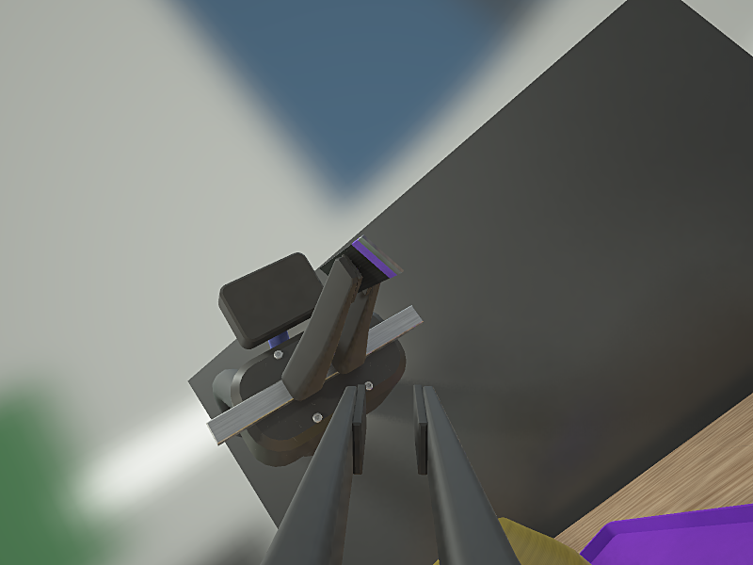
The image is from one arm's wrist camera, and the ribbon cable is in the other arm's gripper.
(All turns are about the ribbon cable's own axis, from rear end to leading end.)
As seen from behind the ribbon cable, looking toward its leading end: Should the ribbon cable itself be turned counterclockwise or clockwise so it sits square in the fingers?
Counterclockwise

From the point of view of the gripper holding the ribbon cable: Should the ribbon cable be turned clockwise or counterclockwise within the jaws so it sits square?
Counterclockwise

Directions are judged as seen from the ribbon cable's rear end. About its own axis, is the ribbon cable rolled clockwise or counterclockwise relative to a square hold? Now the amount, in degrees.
Clockwise, 23 degrees

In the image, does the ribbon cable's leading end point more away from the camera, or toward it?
Toward
